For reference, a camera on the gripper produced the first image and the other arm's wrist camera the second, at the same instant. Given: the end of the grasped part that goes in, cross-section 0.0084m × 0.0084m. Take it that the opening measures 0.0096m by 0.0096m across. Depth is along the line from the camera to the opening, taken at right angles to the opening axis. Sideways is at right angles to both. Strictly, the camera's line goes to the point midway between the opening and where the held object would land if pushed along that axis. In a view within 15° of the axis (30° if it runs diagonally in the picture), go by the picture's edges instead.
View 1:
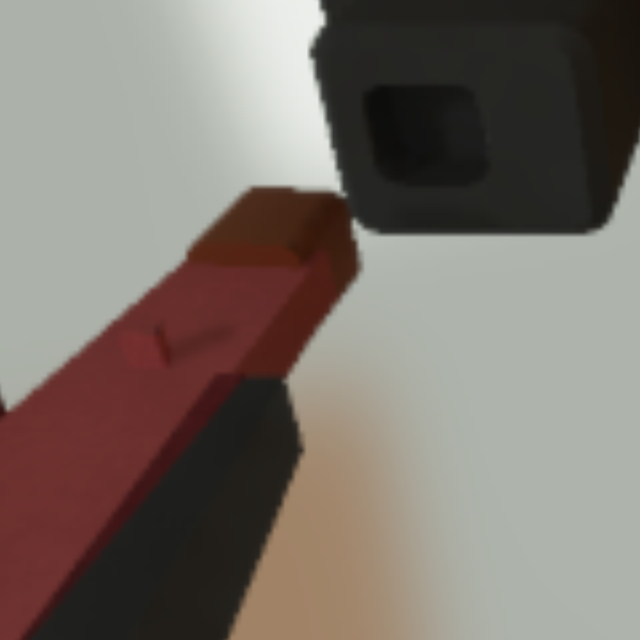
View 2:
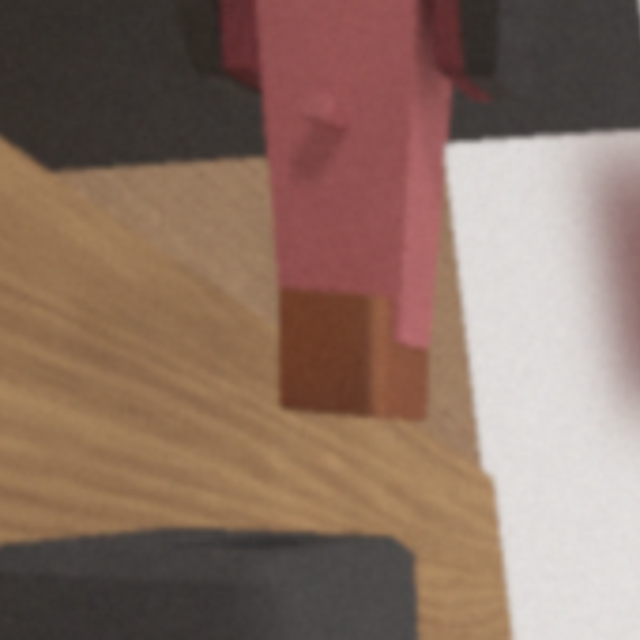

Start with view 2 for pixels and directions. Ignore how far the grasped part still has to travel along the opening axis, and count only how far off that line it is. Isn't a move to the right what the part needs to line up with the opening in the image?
No

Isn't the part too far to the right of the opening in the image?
Yes

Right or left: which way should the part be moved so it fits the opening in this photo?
left

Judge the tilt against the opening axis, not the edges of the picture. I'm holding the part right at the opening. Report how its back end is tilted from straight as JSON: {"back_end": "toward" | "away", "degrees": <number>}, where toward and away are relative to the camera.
{"back_end": "toward", "degrees": 2}

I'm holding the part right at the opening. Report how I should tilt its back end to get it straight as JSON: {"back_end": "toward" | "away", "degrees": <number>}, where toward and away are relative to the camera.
{"back_end": "away", "degrees": 2}

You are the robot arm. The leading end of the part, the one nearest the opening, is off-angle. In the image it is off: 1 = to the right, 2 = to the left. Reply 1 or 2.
2
